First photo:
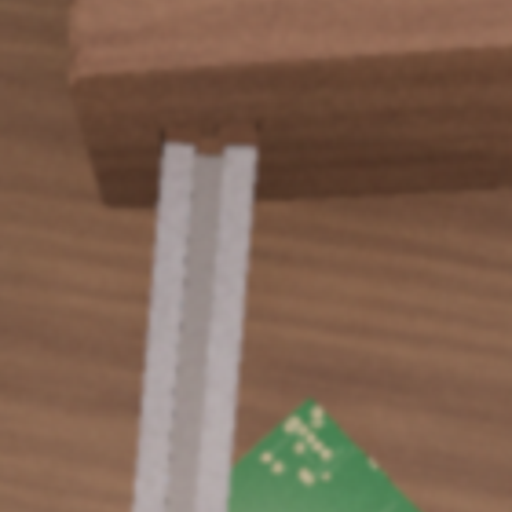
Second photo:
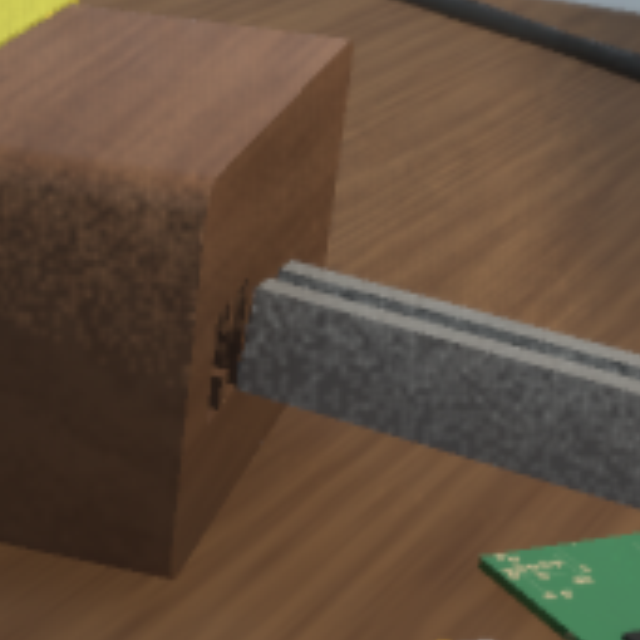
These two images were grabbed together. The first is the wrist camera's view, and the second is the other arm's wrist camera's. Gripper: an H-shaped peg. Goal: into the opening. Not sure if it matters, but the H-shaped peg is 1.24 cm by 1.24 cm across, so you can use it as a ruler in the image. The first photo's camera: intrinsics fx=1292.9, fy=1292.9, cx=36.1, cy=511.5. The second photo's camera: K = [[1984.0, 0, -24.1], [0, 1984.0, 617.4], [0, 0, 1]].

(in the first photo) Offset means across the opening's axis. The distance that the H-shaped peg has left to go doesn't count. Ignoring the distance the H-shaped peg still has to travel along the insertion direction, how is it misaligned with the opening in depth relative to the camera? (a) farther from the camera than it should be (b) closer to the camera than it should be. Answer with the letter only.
b
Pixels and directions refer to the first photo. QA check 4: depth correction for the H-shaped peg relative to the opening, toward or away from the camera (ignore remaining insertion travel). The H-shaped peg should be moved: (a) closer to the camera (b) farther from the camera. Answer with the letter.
b
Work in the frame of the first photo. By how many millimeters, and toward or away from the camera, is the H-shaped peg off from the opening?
4 mm toward the camera.
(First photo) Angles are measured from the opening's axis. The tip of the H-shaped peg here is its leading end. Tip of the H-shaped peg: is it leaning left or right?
Right.
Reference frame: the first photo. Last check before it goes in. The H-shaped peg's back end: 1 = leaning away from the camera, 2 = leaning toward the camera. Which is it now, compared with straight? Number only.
1
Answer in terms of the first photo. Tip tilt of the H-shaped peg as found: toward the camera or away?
As found, the tip is tilted 4° toward the camera.
